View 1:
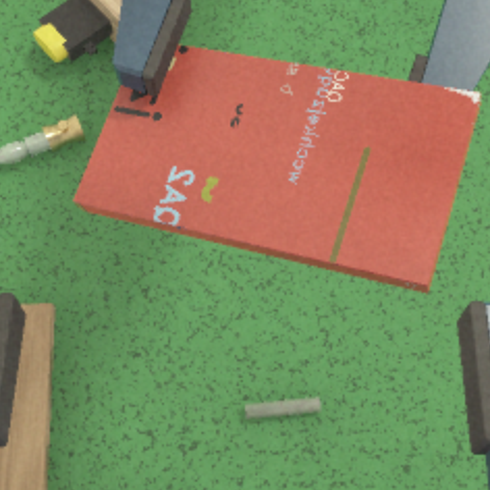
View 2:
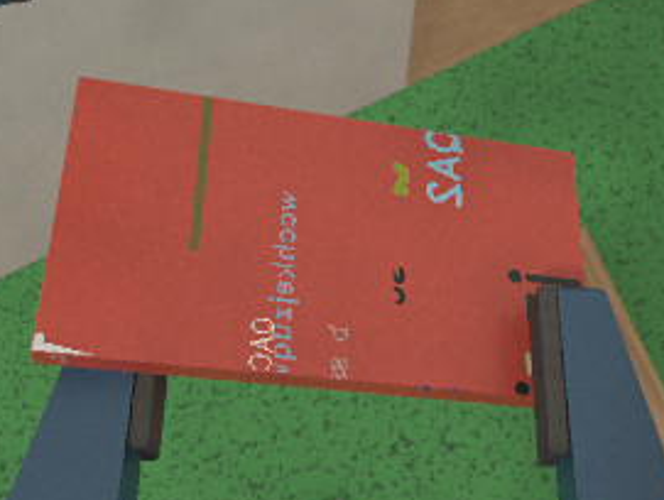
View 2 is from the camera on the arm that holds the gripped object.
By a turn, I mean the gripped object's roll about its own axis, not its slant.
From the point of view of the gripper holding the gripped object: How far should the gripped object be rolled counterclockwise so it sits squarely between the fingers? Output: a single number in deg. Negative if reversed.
14
